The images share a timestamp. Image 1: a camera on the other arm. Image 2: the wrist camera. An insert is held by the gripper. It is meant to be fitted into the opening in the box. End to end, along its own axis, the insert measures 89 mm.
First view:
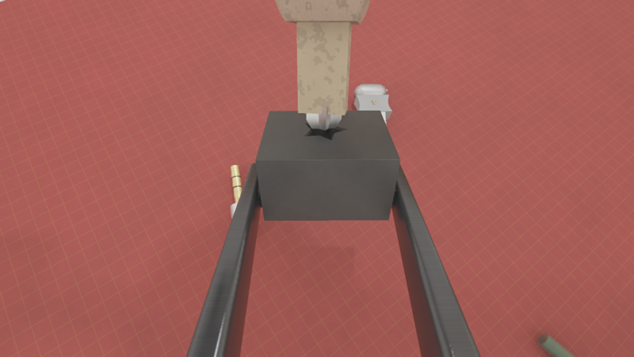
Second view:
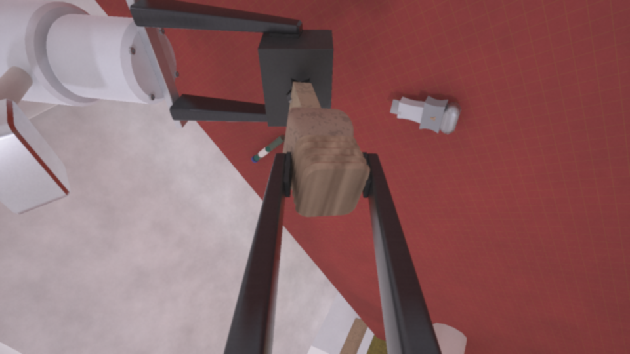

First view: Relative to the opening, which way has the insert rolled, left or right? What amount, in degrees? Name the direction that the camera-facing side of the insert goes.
Left, 11 degrees

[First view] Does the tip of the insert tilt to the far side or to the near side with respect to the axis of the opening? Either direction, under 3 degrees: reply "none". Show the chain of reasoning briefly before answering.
If it were straight, the insert would be seen about 63° from end-on
It's seen about 75° from end-on
Its tail end leans 75 - 63 = 12° to the far side, so its tip points to the near side
=> Near side

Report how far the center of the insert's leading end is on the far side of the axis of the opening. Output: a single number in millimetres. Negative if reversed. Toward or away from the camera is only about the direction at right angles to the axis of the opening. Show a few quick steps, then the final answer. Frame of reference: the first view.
The first view: tip at (323, 127), opening at (323, 129)
The second view: tip at (297, 91), opening at (300, 90)
Let g be the gap along the axis, d the offset away from the first view's camera, and s the offset to the right in the first view
s ≈ -0.3 mm
In the first view it looks 0.9 mm out along the axis: 0.89 g + 0.46 d = 0.9
In the second view it looks -1.9 mm across the axis (right is positive): 1.0 d + 0.08 s = -1.9
Solving: g = 2.0 mm, d = -1.9 mm
=> -1.9
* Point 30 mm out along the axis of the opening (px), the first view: (324, 58)
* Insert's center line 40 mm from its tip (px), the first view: (325, 22)
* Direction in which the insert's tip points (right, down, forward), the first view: [-0.01, 0.91, 0.41]
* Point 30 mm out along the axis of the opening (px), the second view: (298, 116)
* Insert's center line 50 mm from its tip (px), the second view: (314, 139)
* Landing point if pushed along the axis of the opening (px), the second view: (298, 89)
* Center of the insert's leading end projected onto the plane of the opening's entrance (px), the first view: (323, 131)
